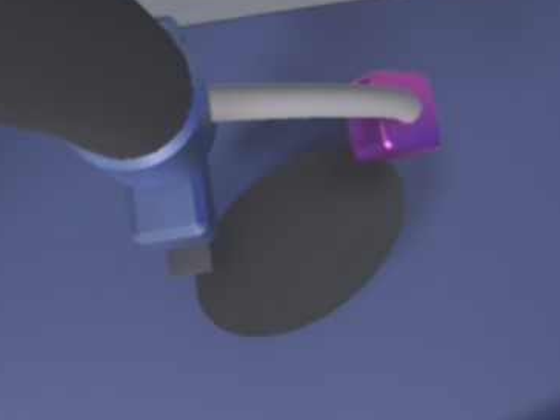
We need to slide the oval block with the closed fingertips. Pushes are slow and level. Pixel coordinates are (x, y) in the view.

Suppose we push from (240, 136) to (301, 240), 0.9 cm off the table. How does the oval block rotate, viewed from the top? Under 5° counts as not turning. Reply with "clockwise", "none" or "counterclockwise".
none
